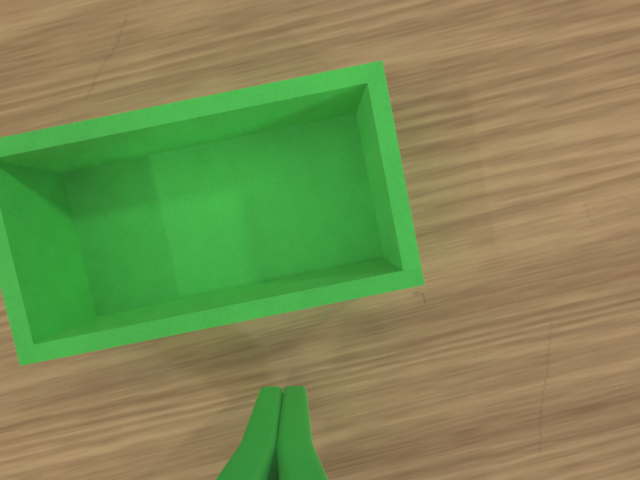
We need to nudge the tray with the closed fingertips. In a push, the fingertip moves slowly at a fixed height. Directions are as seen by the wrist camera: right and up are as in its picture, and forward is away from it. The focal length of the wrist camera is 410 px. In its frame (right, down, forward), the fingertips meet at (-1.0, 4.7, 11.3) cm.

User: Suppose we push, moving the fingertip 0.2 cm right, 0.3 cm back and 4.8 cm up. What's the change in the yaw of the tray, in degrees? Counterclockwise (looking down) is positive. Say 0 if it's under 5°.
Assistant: 22

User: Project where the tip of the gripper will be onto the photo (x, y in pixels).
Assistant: (292, 235)

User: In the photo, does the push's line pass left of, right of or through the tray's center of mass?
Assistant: Right of it

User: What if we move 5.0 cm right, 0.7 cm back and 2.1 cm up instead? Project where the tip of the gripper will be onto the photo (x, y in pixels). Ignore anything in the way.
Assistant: (474, 339)

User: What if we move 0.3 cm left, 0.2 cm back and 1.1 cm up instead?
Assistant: (273, 370)

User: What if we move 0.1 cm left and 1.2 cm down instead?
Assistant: (281, 455)
